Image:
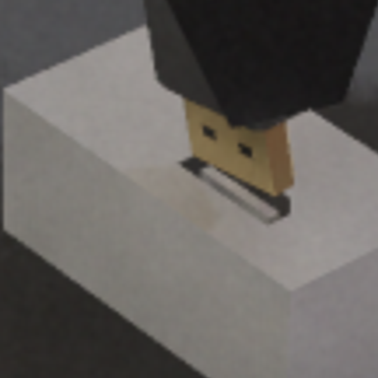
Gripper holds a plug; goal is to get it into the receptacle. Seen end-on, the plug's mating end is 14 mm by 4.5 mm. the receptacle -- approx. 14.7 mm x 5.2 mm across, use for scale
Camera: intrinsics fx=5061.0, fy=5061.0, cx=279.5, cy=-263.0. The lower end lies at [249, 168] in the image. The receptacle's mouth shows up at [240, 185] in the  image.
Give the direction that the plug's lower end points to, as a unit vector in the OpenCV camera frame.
[0.14, 0.90, 0.42]
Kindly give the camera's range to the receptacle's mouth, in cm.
53.7 cm
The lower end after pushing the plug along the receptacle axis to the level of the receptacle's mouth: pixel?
[248, 194]
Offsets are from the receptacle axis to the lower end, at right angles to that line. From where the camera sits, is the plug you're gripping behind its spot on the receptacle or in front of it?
In front
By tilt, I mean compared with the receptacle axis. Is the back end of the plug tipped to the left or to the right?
left
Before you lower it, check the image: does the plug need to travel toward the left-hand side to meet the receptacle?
Yes
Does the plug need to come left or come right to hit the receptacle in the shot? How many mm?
Left, 0.9 mm
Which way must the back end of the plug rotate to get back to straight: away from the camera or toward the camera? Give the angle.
Toward the camera, 5°
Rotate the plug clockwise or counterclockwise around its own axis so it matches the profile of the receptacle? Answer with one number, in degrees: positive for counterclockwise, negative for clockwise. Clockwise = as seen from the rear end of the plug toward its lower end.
2
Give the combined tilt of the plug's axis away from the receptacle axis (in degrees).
11°
